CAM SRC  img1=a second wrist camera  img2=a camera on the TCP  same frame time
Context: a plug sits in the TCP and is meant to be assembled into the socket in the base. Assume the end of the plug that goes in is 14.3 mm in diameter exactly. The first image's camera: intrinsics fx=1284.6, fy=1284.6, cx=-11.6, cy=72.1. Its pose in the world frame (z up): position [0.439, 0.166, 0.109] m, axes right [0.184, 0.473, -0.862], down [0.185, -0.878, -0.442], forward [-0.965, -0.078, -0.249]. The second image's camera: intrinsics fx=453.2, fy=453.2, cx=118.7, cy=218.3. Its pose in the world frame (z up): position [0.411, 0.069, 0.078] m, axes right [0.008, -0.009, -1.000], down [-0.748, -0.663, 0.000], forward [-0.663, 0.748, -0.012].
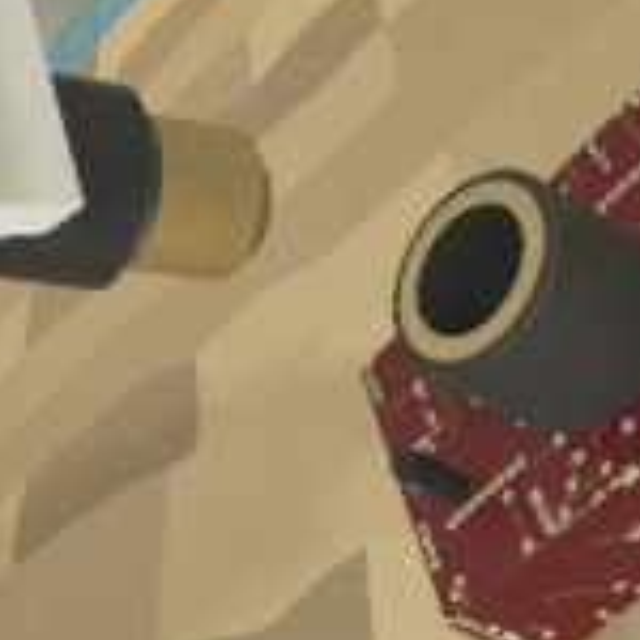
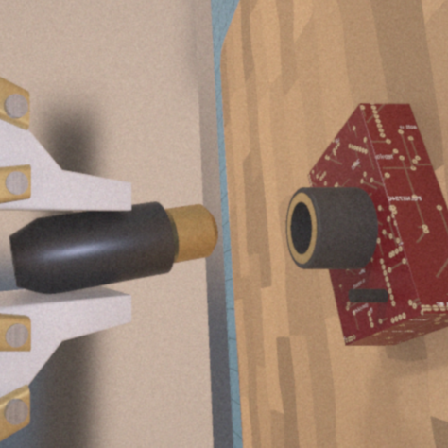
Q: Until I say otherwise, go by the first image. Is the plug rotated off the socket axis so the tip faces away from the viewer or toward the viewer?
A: away
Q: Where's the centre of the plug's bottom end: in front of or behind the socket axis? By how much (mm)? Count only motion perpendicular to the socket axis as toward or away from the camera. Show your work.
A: The first image: tip at (244, 207), socket at (468, 269)
The second image: tip at (208, 229), socket at (300, 228)
Let g be the gap along the axis, d the offset away from the first image's camera, and s the offset downward in the first image
s ≈ 4.7 mm
In the first image it looks 19.6 mm out along the axis: 0.81 g + 0.59 d - 0.01 s = 19.6
In the second image it looks 0.3 mm across the axis (down is positive): 0.77 d + 0.63 s = 0.3
Solving: g = 26.8 mm, d = -3.5 mm
Answer: in front, 3.5 mm
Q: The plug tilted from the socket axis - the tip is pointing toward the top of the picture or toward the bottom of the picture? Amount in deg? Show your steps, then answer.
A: Tip at (244, 207)
10 mm back along its center line: (147, 192)
If it were straight, that would be at (156, 161)
The difference has a component of 31.3 px toward the bottom of the picture
At about 10.92 px/mm, that's 31.3 / 10.92 = 2.9 mm
Its rear end leans asin(2.9 / 10) = 17° that way, so its tip points toward the top of the picture
Answer: up, 17°
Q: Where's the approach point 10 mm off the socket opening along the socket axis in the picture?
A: (390, 228)
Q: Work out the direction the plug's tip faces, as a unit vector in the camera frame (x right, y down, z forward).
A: [0.95, 0.16, 0.28]
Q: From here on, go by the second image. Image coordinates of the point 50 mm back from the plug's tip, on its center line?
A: (18, 260)
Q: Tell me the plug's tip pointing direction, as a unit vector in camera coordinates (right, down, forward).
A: [0.95, -0.14, 0.26]
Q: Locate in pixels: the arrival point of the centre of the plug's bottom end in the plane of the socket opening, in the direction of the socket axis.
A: (309, 229)
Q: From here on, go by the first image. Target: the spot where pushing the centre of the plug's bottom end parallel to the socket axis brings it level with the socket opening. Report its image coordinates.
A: (465, 320)
